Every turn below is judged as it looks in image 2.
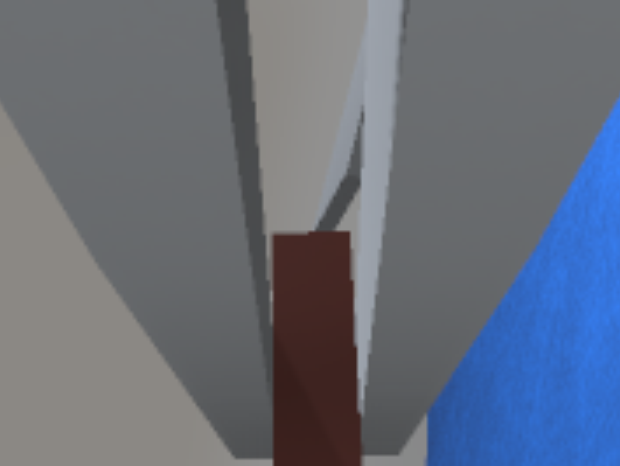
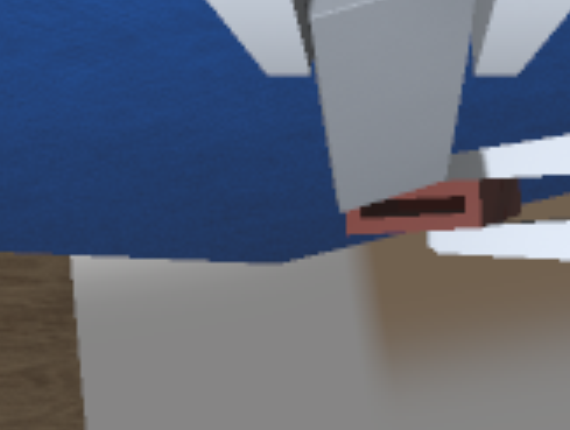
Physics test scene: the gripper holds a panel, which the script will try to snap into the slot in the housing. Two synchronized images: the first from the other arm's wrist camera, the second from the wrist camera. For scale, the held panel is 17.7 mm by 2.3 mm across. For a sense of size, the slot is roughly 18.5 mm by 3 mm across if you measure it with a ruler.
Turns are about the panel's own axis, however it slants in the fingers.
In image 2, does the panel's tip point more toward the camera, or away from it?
away

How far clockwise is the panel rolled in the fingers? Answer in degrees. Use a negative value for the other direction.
-18

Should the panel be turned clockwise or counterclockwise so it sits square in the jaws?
clockwise
